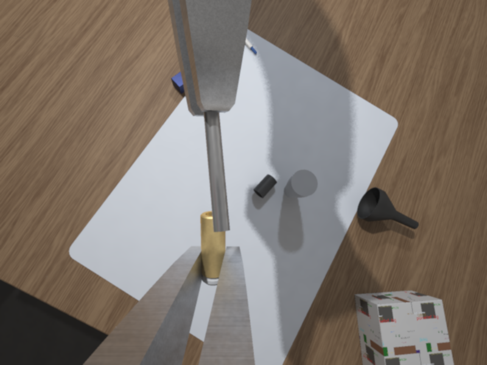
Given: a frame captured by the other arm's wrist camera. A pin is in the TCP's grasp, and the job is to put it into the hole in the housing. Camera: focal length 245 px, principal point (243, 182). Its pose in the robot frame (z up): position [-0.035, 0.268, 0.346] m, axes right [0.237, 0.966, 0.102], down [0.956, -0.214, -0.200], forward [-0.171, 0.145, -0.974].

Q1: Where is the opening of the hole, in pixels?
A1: (212, 213)
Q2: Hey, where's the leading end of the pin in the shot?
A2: (221, 230)
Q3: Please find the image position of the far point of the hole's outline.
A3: (212, 211)
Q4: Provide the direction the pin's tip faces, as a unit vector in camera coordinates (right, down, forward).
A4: [0.10, 0.99, -0.11]
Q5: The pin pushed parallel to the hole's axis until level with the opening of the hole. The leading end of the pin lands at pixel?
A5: (221, 233)
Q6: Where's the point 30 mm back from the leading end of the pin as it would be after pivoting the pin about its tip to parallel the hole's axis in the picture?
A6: (220, 111)
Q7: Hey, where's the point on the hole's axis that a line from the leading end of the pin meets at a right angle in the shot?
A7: (212, 211)
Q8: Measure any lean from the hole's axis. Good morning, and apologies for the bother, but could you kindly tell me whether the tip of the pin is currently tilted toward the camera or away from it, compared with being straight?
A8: Toward
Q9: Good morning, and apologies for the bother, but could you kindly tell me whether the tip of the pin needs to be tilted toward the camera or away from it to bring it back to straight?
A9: Away
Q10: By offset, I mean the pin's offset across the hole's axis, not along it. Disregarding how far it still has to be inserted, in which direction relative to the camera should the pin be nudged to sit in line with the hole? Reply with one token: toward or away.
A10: away
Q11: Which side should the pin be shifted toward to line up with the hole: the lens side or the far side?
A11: the far side
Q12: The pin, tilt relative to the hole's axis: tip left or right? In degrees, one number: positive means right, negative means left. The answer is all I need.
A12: 4
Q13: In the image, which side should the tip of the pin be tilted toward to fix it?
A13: Left
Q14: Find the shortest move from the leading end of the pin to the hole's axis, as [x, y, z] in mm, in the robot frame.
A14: [-6.8, -1.2, -17.3]
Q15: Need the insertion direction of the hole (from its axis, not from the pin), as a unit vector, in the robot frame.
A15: [0.92, -0.19, -0.35]
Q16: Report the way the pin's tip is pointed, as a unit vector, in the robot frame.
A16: [0.99, -0.13, -0.09]
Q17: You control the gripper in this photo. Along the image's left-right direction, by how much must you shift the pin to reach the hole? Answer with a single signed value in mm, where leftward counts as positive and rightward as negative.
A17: +2.5 mm
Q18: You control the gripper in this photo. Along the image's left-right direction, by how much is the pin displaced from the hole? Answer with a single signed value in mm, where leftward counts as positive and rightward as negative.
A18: -2.5 mm
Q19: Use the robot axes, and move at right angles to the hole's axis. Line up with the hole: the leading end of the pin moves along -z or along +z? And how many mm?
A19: -z, 17.3 mm
